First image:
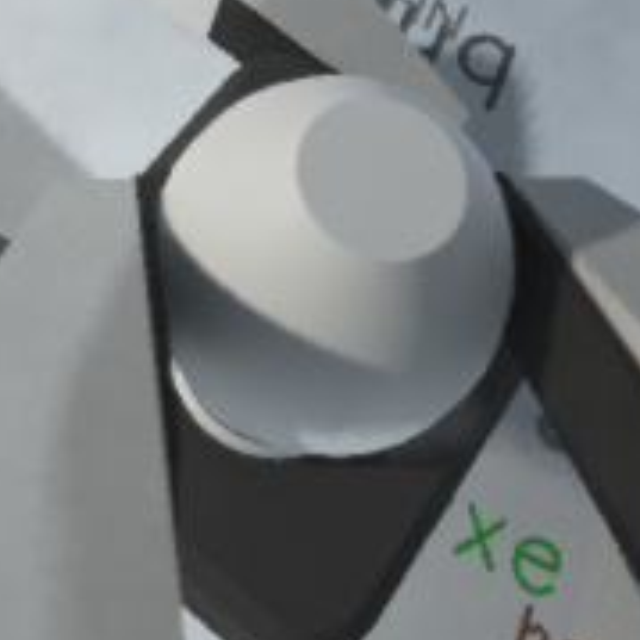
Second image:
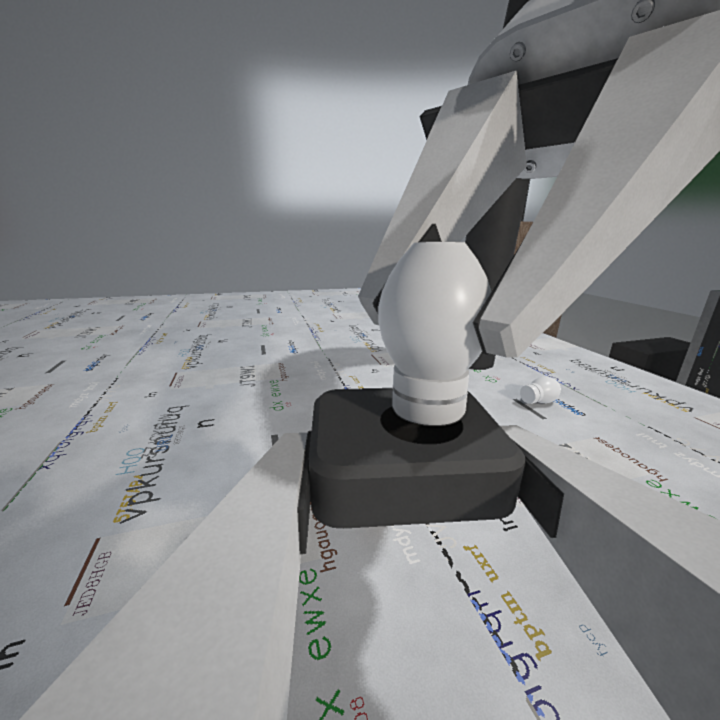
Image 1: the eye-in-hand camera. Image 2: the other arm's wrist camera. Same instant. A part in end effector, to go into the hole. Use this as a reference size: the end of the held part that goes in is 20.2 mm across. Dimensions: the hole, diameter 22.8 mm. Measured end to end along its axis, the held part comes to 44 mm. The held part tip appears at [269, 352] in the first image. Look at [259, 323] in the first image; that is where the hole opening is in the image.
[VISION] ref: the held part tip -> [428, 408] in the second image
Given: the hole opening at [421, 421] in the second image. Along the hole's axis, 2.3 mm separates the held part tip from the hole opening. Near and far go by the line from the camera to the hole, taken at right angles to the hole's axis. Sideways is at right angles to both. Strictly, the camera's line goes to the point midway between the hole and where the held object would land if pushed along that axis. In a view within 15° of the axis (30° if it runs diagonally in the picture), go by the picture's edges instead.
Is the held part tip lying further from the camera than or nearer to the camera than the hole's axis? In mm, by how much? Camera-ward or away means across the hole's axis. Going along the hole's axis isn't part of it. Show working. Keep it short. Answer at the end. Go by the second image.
The second image: tip at [428, 408], hole at [421, 421]
The first image: tip at [269, 352], hole at [259, 323]
Let g be the gap along the axis, d the offset away from the second image's camera, and s the offset to the right in the second image
s ≈ 1.6 mm
In the second image it looks 3.6 mm out along the axis: 0.87 g + 0.49 d = 3.6
In the first image it looks 1.9 mm across the axis (right is positive): 0.85 d - 0.53 s = 1.9
Solving: g = 2.3 mm, d = 3.2 mm
Answer: 3.2 mm further

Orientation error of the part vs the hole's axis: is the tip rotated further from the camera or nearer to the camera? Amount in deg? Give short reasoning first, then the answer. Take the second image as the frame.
If it were straight, the part would be seen about 63° from end-on
It's seen about 65° from end-on
Its tail end leans 65 - 63 = 2° further from the camera, so its tip points nearer to the camera
Answer: 2° nearer

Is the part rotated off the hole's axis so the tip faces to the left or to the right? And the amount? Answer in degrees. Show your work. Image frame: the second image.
Tip at [428, 408]
30 mm back along its center line: [435, 302]
If it were straight, that would be at [437, 303]
The difference has a component of 2.3 px to the left
At about 4.01 px/mm, that's 2.3 / 4.01 = 0.6 mm
Its tail end leans asin(0.6 / 30) = 1° that way, so its tip points to the right
Answer: 1° right
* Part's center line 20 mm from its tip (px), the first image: [310, 287]
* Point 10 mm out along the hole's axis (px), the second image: [423, 388]
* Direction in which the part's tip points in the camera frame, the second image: [0.00, 0.95, 0.30]
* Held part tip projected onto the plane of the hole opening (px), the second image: [427, 416]
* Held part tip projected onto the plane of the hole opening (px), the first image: [266, 359]

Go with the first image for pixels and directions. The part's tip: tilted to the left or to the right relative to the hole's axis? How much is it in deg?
3° left

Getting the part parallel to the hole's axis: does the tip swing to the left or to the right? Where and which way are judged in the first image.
Right
